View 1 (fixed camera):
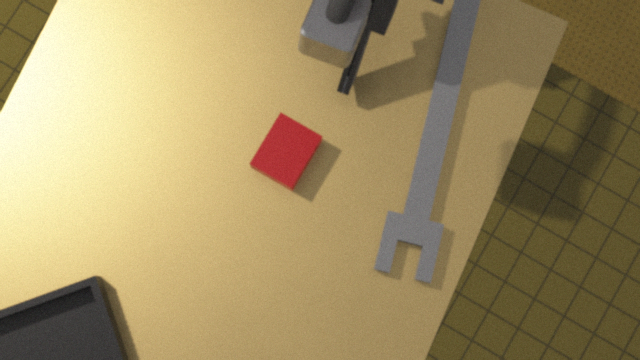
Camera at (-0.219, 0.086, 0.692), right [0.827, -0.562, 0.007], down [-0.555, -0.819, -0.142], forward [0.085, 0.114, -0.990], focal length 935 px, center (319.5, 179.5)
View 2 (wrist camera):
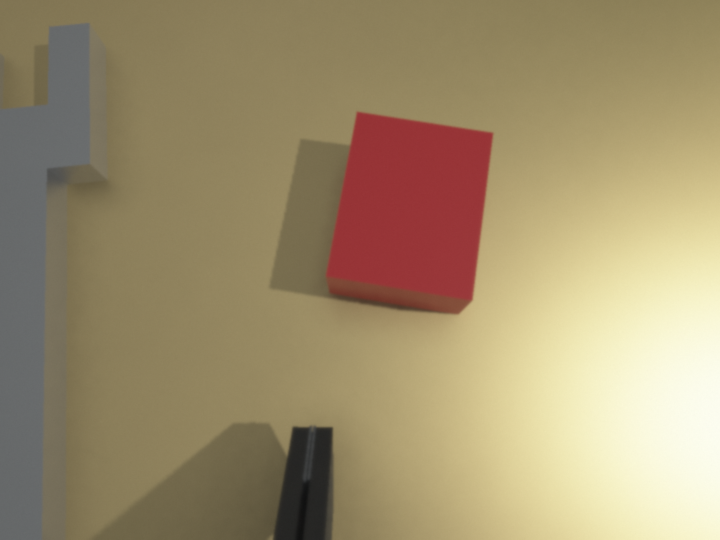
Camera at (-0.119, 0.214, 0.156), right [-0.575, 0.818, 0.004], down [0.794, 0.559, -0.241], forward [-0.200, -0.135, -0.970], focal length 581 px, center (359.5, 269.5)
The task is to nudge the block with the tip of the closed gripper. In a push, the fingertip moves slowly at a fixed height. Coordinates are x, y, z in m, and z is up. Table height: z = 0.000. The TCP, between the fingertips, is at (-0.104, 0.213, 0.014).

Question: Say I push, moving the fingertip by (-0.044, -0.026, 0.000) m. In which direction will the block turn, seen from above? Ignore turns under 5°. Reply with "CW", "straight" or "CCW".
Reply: CW
